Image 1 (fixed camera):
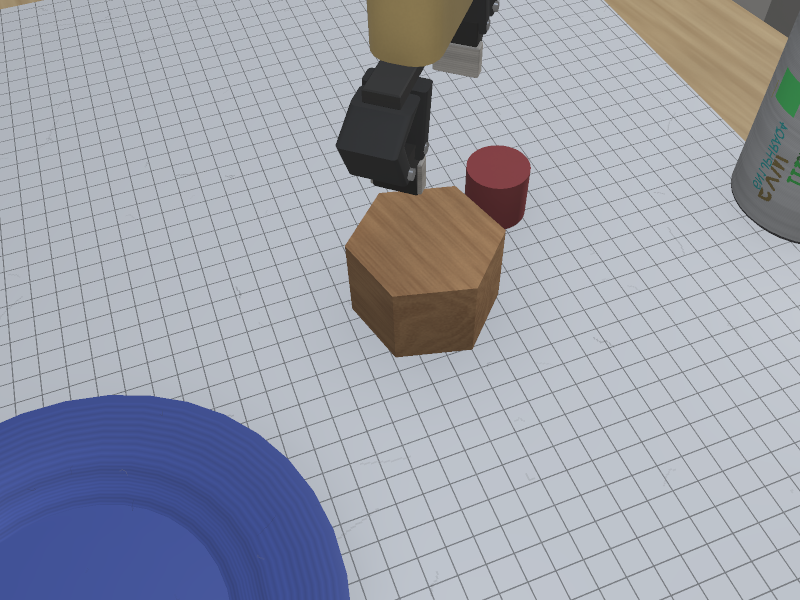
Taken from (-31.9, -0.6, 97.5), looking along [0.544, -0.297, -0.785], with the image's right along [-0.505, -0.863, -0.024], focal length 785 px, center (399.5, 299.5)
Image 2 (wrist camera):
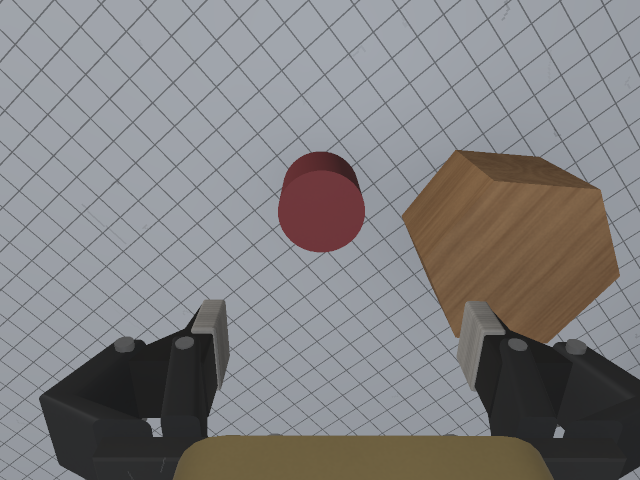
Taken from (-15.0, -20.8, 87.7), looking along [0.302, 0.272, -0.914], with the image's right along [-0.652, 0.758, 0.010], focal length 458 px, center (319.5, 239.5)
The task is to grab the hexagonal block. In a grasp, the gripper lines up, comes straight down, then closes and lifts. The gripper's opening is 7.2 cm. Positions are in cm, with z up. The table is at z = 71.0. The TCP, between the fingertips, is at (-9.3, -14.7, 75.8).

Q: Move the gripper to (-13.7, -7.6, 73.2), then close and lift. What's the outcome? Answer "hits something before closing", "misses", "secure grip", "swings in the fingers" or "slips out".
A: hits something before closing

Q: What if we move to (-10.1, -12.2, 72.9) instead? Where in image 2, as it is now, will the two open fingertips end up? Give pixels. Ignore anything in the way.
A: (308, 305) and (498, 306)

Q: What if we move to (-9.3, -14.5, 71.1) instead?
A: (253, 263) and (430, 264)
